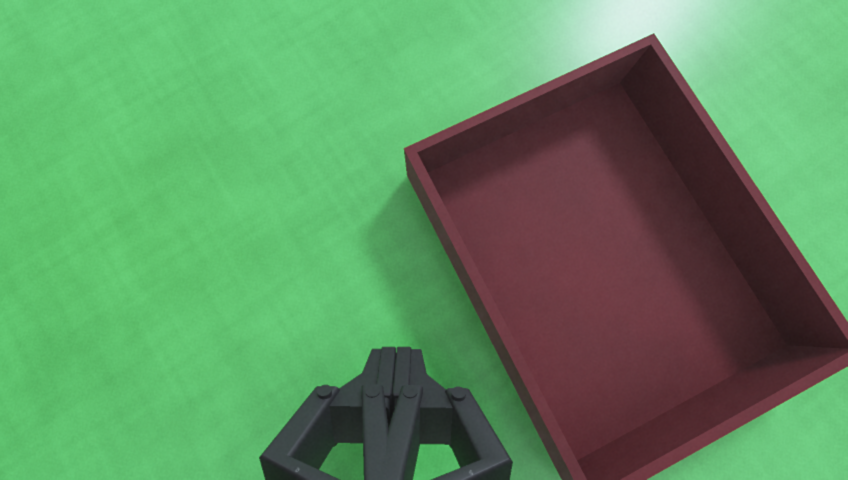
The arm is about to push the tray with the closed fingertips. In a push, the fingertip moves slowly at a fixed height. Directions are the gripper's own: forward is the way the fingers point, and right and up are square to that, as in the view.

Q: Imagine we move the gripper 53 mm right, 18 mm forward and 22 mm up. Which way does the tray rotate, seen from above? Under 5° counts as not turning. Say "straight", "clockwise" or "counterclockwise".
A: straight
